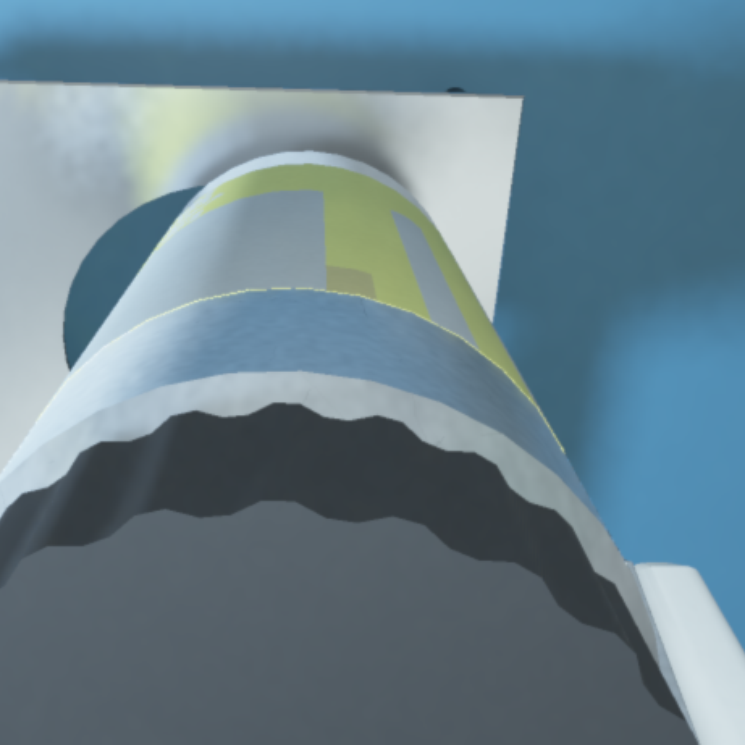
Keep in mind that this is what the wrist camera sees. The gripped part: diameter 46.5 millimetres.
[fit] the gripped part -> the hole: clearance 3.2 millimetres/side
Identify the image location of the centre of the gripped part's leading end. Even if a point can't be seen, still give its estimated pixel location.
[303, 299]
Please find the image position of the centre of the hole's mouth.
[224, 339]
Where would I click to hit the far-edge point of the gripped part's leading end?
[312, 426]
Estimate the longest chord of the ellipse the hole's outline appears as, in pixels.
320
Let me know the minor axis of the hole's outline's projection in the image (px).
291
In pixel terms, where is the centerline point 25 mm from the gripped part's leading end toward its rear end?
[300, 349]
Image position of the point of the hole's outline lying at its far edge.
[239, 476]
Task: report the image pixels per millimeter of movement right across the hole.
6.1
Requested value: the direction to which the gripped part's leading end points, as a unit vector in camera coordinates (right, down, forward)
[0.06, -0.27, 0.96]
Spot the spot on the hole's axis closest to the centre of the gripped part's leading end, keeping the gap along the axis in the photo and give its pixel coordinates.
[224, 356]
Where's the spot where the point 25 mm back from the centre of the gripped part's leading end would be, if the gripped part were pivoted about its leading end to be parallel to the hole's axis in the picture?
[317, 370]
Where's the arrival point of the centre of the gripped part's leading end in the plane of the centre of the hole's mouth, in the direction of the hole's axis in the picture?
[300, 284]
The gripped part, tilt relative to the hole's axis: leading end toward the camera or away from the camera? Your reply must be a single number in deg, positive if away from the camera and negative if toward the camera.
+7.2
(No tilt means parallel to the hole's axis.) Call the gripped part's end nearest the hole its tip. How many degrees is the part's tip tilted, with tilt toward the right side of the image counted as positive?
4.4°
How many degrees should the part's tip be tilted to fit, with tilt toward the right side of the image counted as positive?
-4.4°
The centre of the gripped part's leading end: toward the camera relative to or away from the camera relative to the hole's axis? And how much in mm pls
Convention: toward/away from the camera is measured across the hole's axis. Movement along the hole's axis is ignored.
8.5 mm toward
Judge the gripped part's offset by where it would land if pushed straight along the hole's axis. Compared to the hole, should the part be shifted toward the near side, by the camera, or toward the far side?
Toward the far side, 8.5 mm.
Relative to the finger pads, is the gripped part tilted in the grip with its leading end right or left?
right
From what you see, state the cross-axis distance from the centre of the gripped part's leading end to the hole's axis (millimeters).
15.7
